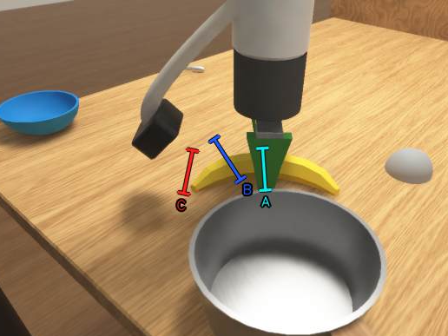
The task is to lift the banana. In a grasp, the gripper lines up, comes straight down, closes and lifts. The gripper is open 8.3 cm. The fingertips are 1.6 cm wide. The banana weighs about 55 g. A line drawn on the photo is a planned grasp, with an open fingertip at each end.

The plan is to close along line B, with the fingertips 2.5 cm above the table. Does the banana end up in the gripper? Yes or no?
No
